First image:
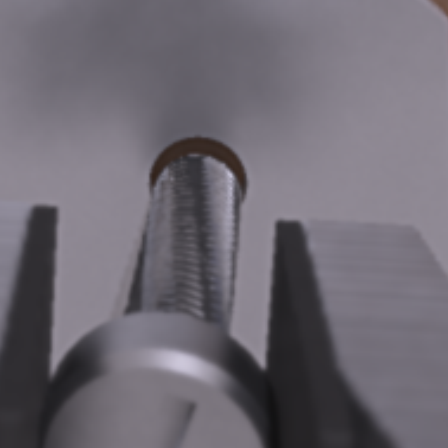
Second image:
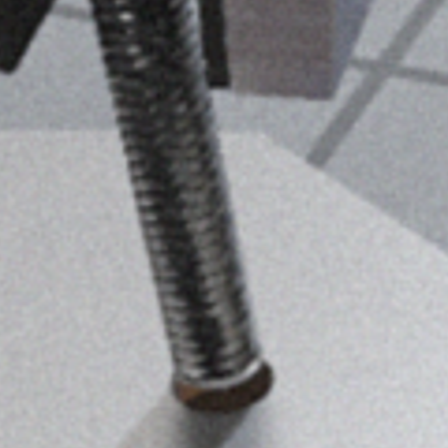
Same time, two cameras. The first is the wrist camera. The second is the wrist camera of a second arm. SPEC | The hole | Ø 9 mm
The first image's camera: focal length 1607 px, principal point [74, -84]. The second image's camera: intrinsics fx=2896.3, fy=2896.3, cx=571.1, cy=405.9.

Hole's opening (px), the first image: [197, 183]
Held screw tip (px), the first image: [197, 195]
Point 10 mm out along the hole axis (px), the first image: [201, 224]
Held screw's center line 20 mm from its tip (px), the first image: [183, 284]
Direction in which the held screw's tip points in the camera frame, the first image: [0.13, -0.18, 0.98]
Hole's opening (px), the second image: [222, 381]
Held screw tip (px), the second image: [218, 362]
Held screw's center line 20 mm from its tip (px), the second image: [176, 165]
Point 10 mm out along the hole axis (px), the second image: [211, 286]
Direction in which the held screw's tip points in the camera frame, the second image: [0.10, 0.78, 0.62]
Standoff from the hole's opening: 2.2 mm
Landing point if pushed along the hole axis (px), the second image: [221, 382]
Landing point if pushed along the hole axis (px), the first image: [196, 186]
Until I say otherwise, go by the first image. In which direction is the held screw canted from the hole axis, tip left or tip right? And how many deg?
4.7° right
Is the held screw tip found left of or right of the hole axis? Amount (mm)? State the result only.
0.1 mm left
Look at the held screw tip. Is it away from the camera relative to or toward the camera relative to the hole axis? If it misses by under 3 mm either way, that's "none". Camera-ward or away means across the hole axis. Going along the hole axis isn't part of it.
none
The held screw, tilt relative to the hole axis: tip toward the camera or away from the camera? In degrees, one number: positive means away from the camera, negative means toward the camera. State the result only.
+0.7
